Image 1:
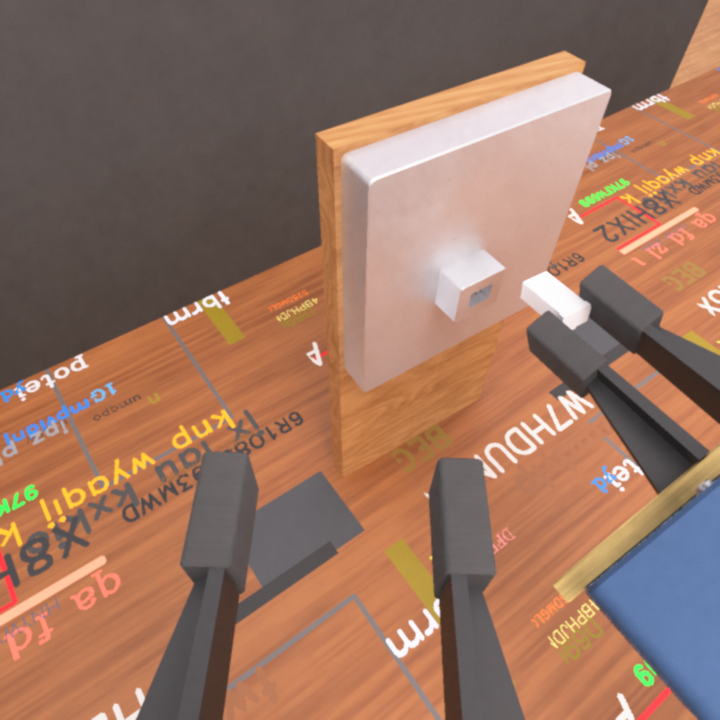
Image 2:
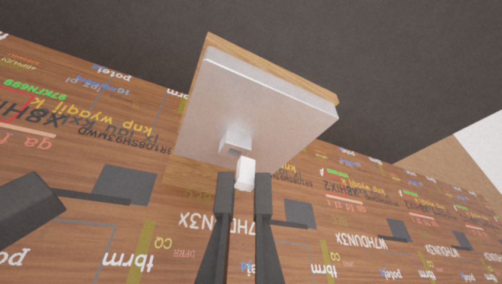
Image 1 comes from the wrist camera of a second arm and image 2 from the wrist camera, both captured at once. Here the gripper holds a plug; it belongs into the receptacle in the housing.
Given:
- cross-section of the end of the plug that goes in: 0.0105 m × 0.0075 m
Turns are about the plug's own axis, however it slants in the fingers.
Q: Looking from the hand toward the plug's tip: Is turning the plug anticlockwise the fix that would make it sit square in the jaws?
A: Yes
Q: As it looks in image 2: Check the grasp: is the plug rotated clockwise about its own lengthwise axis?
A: Yes
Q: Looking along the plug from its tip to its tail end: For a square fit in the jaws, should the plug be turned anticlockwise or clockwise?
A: Clockwise
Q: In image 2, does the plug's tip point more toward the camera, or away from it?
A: Away
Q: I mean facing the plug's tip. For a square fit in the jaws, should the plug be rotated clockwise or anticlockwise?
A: Clockwise
